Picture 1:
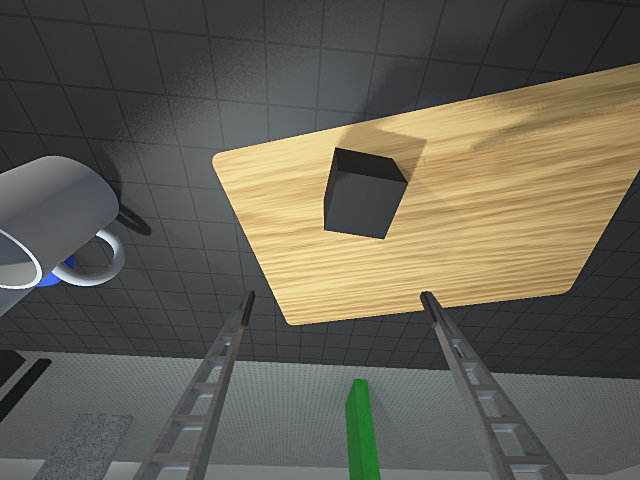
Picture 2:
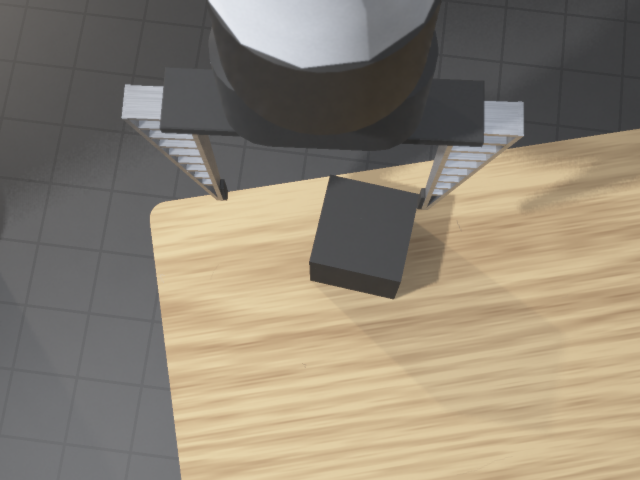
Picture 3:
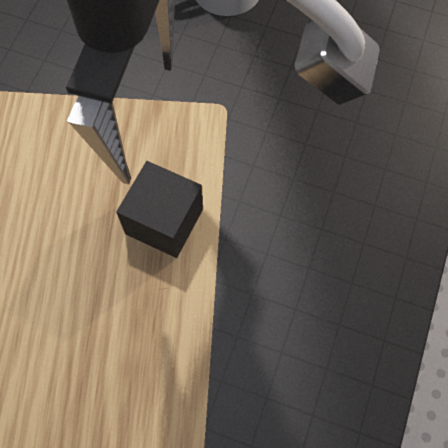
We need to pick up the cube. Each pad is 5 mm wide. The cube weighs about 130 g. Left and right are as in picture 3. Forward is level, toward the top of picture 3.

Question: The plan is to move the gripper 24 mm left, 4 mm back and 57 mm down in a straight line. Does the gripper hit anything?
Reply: No.
